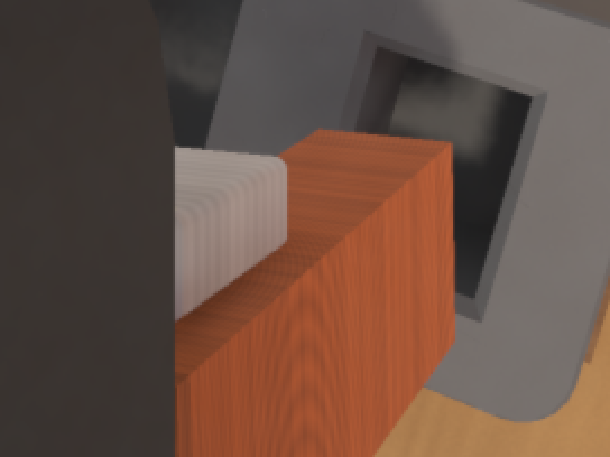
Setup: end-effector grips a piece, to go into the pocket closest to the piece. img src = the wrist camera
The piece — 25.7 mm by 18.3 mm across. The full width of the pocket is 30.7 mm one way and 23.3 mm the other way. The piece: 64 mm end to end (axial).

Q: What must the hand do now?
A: Swing the piece's tail end 7° right and 2° toward the top of the picture, pivoting on its leading end. Twist it 16° clockwise, as seen from its tail end. Move the piece 3.2 mm toward the top of the picture. Then slide it straight in.
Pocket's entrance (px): [422, 175]
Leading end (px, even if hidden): [388, 231]
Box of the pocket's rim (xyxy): [319, 47, 531, 304]
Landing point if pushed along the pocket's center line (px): [413, 196]
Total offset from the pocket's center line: 3.4 mm
